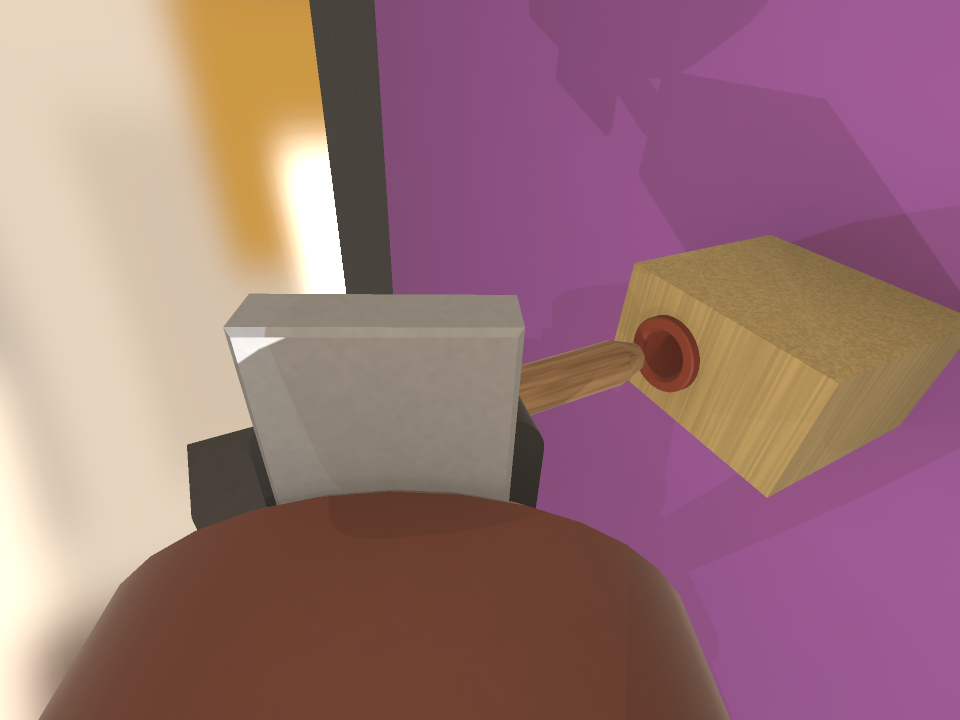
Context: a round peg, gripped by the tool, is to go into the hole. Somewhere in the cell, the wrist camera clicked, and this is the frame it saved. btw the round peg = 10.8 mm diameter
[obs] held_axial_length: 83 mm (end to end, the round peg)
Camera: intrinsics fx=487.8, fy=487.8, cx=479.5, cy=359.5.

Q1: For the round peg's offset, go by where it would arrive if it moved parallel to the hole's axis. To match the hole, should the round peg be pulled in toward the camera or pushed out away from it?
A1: Pulled in
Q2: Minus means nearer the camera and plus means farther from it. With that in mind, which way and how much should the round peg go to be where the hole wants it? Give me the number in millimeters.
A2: -6.4 mm
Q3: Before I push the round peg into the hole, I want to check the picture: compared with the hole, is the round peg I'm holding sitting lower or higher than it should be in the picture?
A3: higher
